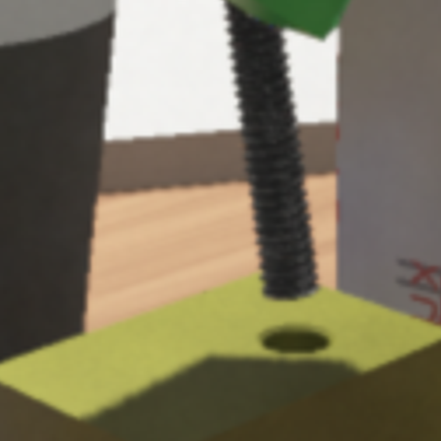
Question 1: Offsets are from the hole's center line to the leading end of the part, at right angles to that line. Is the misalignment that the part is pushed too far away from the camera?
No
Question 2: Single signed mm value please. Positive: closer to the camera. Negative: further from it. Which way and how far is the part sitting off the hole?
5
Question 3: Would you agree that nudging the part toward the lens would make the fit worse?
Yes
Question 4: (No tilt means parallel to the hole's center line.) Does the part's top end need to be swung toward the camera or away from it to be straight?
The top end needs to be swung toward the camera.
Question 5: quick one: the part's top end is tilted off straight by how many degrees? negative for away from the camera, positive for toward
-6°
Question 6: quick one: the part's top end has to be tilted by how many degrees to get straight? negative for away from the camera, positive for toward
+6°
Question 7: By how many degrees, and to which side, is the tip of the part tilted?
7° to the right
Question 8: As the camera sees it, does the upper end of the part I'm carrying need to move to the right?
Yes
